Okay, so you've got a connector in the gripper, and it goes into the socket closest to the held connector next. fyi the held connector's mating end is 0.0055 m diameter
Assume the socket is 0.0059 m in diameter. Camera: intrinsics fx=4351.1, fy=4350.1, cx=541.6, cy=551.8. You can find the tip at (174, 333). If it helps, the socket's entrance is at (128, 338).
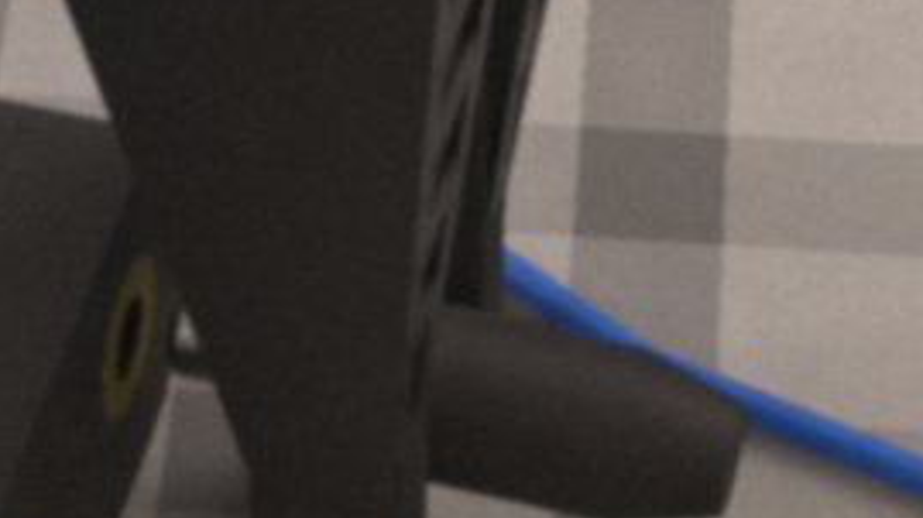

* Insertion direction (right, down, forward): [-0.97, -0.21, 0.13]
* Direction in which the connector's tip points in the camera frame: [-0.96, -0.22, 0.14]
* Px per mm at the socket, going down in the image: 15.2
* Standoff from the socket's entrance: 0.29 cm
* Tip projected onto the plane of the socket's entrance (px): (132, 325)

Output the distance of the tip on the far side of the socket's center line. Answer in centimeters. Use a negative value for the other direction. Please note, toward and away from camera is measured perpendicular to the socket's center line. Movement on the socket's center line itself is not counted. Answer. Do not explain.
0.05

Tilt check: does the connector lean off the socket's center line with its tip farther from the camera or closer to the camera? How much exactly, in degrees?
Farther, 1°
